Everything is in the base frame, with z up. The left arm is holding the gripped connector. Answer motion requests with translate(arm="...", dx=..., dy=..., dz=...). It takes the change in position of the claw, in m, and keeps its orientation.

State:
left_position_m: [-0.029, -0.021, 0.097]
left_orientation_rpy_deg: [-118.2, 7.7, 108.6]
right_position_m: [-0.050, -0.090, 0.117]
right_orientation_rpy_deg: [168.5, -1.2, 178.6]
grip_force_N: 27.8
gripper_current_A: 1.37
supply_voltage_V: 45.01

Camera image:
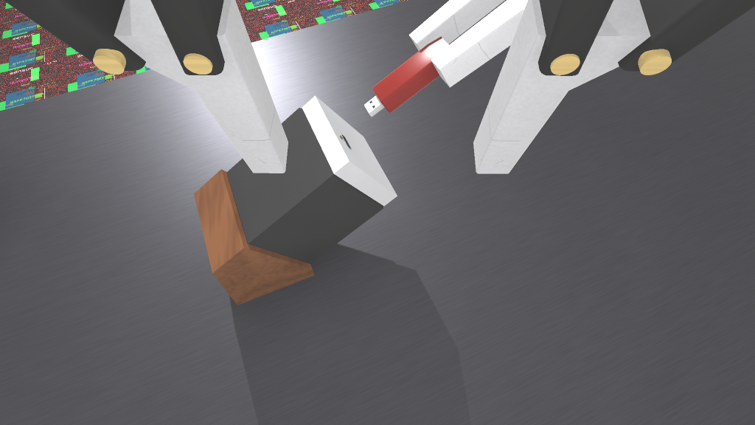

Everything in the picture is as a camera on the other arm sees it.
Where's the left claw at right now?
[-0.029, -0.021, 0.097]
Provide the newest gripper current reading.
1.37 A
